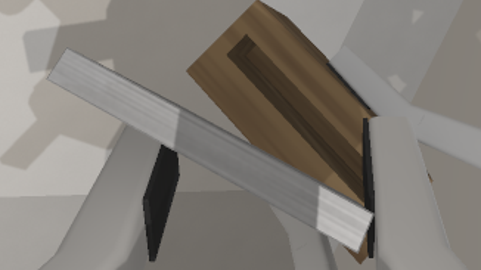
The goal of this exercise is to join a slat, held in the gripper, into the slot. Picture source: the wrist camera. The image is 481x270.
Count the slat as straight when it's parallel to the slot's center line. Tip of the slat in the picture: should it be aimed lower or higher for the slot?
higher

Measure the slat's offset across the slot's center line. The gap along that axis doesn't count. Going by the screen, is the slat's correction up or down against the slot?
The correction is up on the screen.

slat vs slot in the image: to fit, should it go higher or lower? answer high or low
high

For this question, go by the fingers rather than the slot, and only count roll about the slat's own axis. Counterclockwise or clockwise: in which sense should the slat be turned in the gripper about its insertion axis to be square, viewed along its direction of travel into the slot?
Counterclockwise

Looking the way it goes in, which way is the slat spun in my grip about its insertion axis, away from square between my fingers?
Clockwise

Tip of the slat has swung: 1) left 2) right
1

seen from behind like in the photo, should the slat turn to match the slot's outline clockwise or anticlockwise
clockwise

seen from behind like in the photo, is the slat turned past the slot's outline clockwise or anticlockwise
anticlockwise

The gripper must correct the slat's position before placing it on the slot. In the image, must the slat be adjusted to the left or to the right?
To the right

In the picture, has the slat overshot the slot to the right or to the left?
It has overshot to the left.

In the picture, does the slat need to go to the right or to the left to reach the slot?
It needs to go to the right.
